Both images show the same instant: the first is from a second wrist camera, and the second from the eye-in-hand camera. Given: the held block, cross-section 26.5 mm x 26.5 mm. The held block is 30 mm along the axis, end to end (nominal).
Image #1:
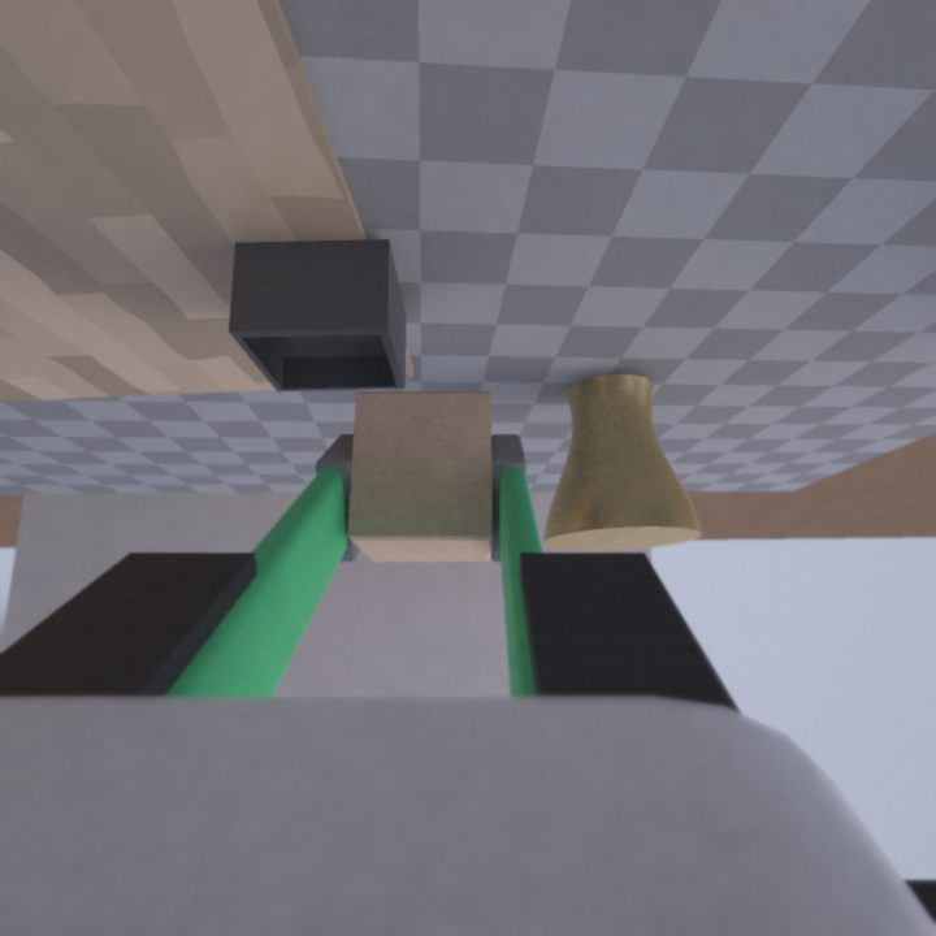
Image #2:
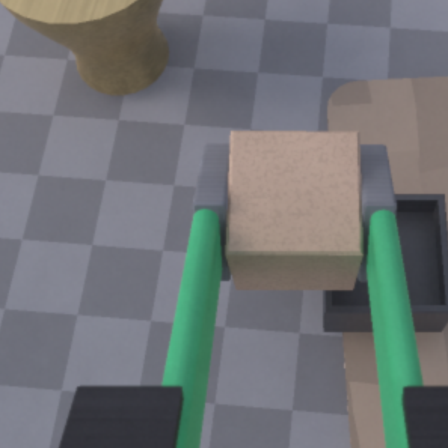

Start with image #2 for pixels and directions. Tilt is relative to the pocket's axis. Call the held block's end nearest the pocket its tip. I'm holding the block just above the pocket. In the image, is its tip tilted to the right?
No
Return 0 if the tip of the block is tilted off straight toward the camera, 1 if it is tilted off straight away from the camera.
1
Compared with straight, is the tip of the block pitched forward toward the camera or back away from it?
The tip is pitched back away from the camera.
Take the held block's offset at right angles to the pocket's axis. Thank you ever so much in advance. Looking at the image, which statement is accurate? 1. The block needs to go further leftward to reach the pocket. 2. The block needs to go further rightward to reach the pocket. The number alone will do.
2
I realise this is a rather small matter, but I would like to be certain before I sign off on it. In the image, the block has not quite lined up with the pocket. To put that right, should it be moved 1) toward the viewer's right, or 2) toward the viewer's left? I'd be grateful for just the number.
1
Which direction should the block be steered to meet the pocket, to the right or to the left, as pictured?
It should be steered to the right.
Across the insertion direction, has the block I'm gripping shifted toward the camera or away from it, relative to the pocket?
It has shifted toward the camera.
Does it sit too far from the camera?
No.
